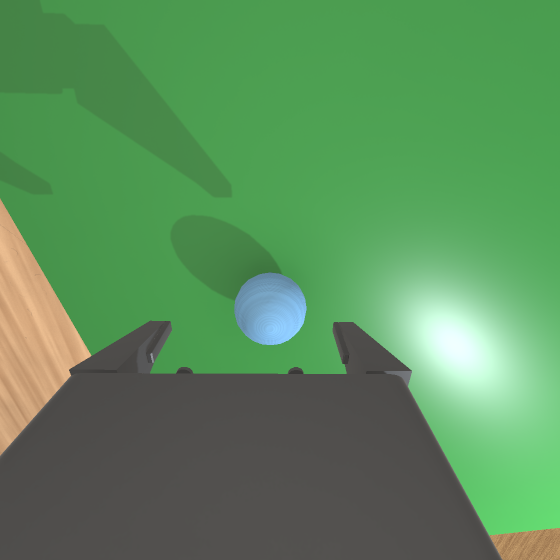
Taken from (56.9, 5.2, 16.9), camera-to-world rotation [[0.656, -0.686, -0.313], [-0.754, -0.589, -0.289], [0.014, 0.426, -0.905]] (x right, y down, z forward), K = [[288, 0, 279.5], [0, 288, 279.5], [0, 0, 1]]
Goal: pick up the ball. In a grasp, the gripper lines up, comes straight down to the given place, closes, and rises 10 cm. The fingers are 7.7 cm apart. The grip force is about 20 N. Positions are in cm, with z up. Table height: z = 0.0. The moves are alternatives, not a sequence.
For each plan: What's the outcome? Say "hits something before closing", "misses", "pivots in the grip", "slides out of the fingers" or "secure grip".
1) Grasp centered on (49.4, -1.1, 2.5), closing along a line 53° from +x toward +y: secure grip
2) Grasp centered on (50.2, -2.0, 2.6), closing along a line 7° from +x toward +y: slides out of the fingers
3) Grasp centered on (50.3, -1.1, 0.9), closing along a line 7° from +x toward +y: secure grip
